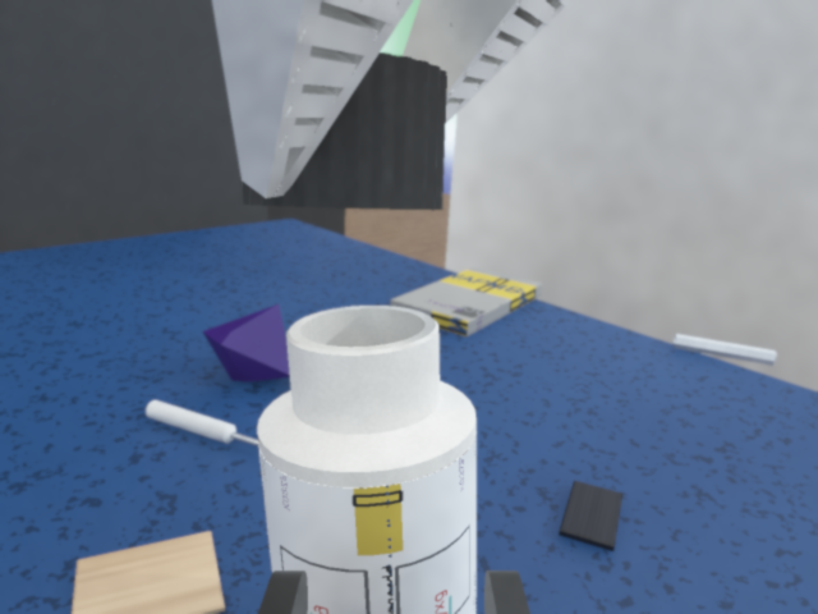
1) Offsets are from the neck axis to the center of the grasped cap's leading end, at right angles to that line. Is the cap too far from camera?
No
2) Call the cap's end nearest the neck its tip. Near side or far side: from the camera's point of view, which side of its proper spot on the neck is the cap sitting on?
Near side
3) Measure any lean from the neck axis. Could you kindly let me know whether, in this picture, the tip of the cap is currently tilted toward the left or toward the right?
The tip is tilted toward the left.
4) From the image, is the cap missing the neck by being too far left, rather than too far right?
Yes
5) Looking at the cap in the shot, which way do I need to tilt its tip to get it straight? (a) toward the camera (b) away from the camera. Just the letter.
b
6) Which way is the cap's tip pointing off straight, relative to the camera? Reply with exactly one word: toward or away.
toward
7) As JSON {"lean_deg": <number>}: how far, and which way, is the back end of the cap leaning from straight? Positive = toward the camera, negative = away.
{"lean_deg": -6.2}
